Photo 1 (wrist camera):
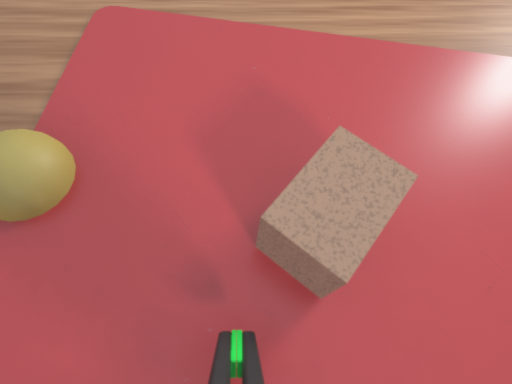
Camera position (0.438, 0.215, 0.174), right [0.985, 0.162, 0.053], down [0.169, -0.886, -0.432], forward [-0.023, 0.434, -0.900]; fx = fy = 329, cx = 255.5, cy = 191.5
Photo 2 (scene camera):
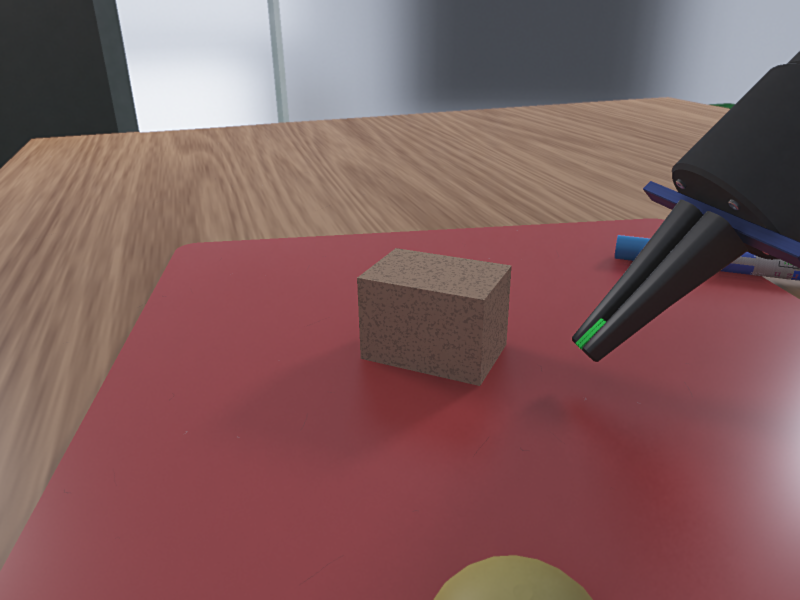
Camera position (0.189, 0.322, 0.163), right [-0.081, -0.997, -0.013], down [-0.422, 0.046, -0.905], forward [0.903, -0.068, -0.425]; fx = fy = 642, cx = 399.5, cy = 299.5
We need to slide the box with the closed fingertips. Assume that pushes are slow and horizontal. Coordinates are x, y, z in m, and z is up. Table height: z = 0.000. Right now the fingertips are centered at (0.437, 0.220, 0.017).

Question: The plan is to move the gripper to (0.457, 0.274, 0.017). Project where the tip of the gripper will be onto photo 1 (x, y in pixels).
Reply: (296, 230)

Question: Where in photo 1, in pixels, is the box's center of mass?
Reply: (330, 214)

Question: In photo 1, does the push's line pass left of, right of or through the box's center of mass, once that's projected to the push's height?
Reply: Left of it

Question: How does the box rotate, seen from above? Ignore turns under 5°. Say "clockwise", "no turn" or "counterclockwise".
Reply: clockwise
